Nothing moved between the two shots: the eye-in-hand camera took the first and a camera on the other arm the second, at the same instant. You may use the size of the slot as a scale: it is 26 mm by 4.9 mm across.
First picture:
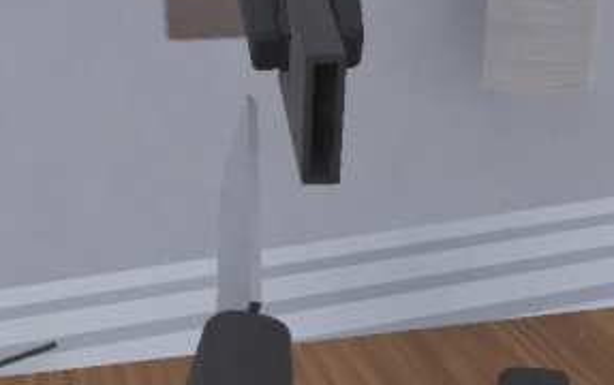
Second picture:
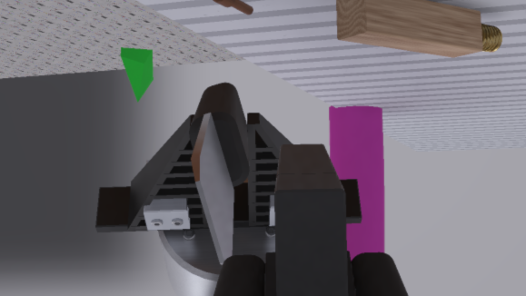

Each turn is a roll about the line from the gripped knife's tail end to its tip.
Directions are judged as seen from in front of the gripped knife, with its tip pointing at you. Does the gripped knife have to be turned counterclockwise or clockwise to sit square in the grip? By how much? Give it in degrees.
clockwise, 15 deg
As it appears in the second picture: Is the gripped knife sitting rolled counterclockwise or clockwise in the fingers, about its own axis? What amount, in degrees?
counterclockwise, 15 deg
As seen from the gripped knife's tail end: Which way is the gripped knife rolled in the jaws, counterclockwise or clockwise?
clockwise
